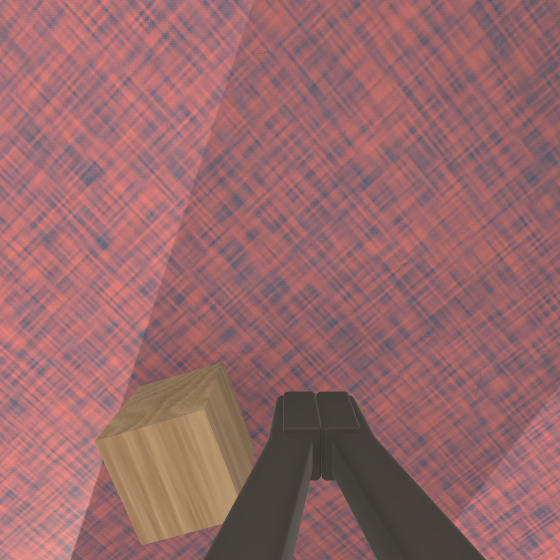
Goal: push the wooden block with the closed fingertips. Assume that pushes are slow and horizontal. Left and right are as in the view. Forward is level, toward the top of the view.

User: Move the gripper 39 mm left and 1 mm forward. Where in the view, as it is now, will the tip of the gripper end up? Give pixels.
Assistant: (190, 410)

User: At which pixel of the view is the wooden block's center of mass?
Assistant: (186, 444)

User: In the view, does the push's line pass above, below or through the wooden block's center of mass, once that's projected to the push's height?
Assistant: Above it

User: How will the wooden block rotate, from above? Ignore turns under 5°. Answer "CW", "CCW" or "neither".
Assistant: CCW

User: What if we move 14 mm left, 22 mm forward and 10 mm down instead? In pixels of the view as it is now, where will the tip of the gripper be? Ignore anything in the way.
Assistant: (269, 336)
